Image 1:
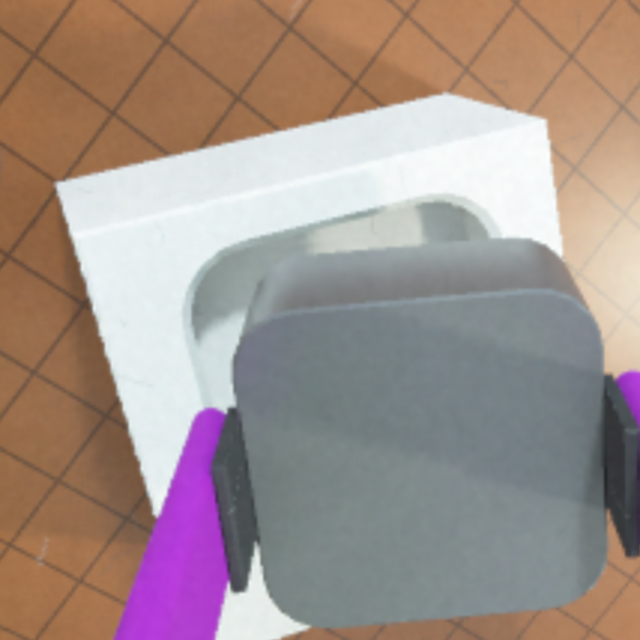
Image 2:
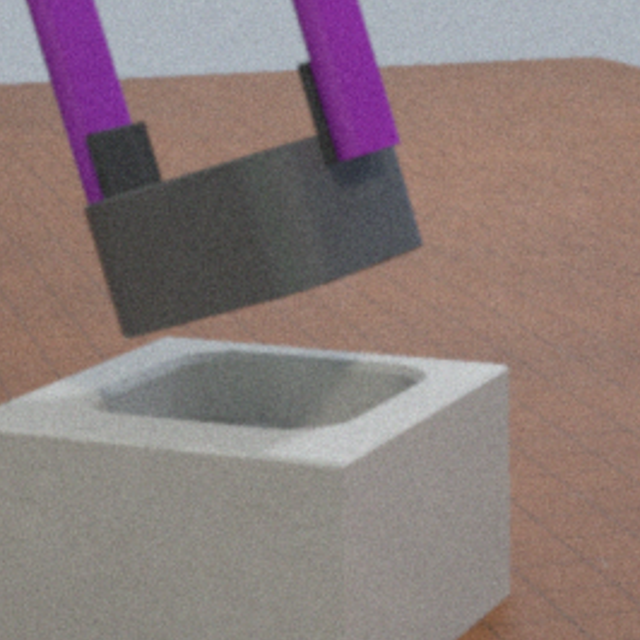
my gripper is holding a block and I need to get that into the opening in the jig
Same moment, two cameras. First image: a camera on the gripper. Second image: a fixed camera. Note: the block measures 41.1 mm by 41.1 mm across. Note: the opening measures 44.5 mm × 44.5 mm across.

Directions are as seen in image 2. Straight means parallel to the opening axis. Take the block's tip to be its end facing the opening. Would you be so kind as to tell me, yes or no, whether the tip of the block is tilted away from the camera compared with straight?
No
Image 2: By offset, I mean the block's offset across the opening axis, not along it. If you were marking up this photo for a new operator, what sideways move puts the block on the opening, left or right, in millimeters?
Left, 3.2 mm
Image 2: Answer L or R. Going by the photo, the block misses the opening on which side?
R
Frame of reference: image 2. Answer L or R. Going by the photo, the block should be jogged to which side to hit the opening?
L
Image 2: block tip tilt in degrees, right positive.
15
